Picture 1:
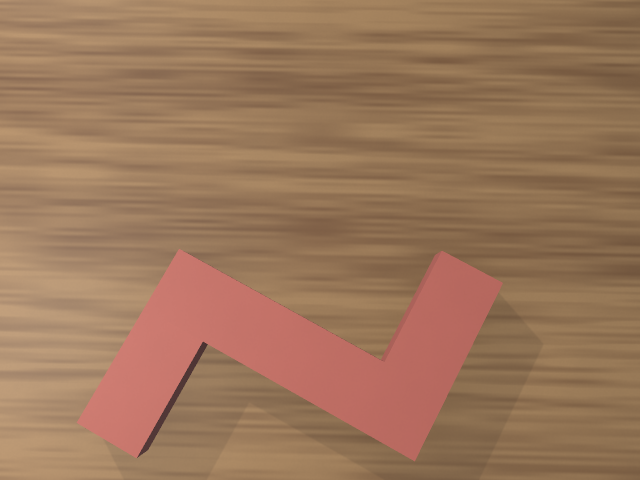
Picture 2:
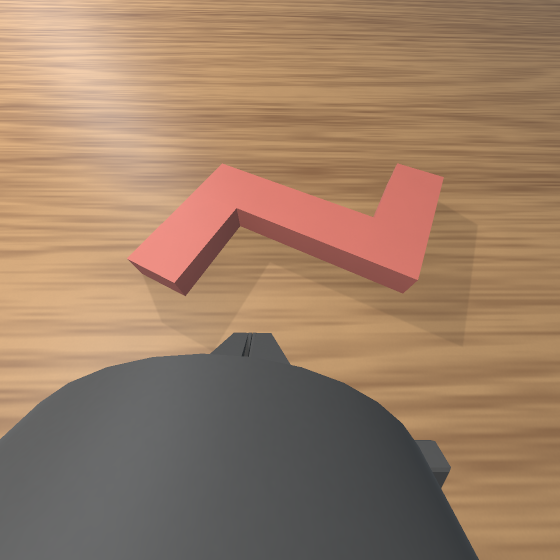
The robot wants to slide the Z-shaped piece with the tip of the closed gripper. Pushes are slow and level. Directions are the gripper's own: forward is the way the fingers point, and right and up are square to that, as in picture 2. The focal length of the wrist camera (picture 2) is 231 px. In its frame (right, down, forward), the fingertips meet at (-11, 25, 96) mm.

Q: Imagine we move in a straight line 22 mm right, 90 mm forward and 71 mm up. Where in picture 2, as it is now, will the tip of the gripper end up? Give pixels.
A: (296, 164)

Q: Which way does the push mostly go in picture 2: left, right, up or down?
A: up

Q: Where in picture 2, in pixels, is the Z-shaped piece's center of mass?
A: (303, 222)

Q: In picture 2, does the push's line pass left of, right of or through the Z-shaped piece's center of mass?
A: Left of it

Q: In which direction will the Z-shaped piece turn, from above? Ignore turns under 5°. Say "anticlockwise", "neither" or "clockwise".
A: clockwise

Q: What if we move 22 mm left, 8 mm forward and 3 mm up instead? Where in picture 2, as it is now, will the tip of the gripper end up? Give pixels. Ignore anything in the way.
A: (205, 323)
